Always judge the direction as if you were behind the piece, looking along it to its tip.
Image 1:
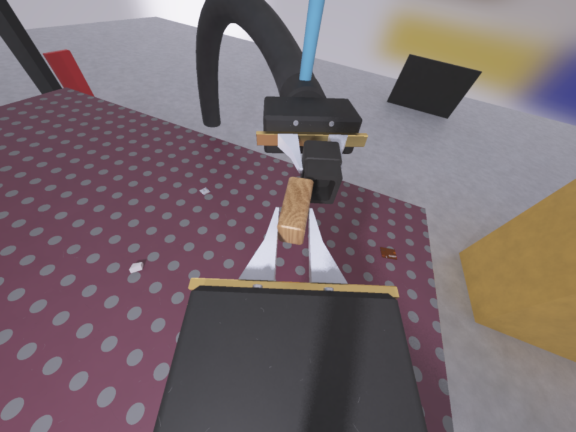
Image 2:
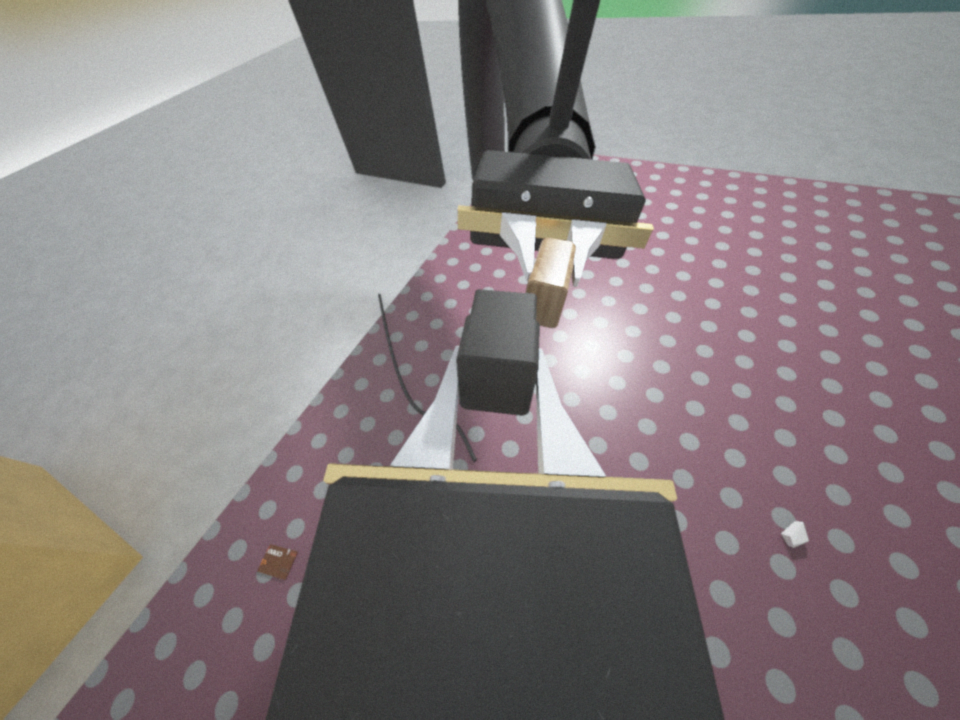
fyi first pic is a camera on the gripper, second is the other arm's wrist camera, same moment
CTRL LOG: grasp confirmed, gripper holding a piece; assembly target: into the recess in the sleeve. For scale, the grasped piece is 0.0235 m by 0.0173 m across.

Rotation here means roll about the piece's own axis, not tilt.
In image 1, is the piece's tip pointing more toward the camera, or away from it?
away
